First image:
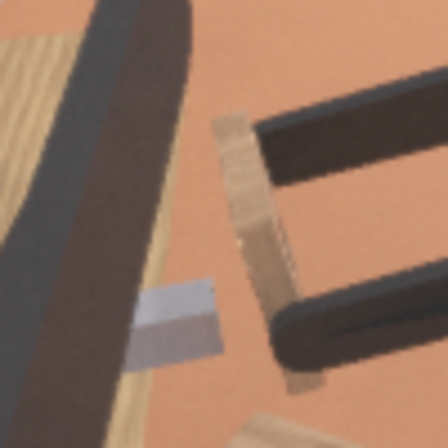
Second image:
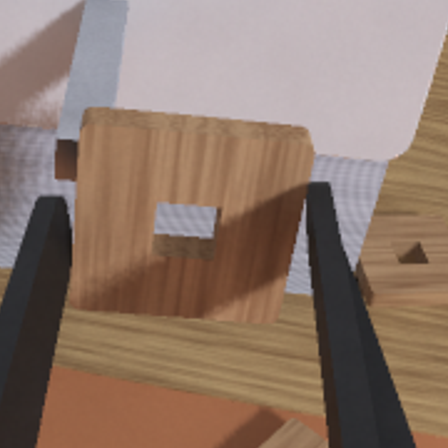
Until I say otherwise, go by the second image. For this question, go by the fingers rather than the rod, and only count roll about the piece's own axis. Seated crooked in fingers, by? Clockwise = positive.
+11°
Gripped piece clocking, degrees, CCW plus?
-11°
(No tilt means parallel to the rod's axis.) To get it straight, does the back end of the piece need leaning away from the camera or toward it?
Away from the camera
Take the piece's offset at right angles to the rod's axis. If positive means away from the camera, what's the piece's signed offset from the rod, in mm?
+2.8 mm
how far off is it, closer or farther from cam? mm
farther, 2.8 mm
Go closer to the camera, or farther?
Closer.
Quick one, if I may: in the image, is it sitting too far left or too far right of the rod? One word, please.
right
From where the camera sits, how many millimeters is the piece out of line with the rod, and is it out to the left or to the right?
16.6 mm, to the right
